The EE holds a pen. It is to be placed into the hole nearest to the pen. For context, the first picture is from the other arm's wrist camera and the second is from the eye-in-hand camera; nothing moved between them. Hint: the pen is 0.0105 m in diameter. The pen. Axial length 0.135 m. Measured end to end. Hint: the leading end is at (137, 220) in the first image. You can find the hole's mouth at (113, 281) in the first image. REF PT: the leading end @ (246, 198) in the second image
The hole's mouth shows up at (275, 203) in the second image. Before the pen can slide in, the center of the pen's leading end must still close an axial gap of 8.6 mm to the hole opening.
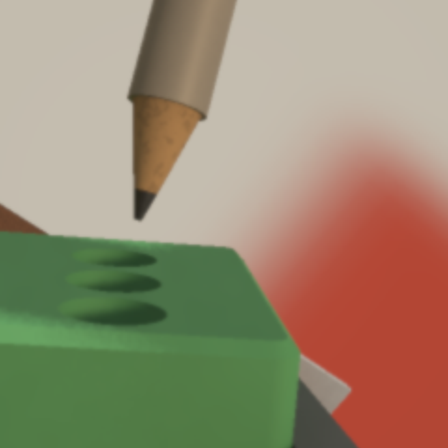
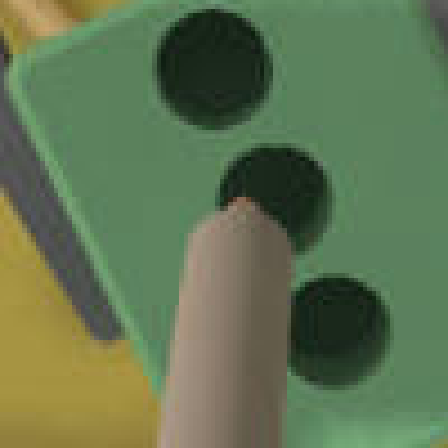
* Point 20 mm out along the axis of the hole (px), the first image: (124, 126)
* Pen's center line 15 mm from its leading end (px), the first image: (167, 106)
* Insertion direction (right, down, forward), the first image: [-0.08, 0.99, 0.14]
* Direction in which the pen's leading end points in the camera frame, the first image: [-0.25, 0.96, -0.12]
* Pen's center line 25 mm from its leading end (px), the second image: (235, 302)
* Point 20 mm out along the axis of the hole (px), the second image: (282, 223)
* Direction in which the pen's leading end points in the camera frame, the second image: [0.00, -0.53, 0.85]
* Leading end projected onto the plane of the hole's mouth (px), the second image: (244, 190)
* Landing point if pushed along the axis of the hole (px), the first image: (132, 286)
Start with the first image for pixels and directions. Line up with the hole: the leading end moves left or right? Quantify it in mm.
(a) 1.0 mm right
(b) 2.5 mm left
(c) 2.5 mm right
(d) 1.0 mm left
b
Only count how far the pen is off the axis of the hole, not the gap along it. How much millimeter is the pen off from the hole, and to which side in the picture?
2.5 mm to the right
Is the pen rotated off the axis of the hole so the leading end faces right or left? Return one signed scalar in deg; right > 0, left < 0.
-10
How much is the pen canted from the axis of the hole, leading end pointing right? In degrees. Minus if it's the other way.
-10
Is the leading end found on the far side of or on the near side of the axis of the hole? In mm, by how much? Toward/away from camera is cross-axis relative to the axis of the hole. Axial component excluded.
2.6 mm to the near side
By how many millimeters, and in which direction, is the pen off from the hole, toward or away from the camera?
2.6 mm toward the camera
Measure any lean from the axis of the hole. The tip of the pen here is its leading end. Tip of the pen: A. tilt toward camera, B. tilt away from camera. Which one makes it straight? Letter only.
B
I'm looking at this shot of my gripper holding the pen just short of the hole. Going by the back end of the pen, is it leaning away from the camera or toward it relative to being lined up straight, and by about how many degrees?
Away from the camera, 14°
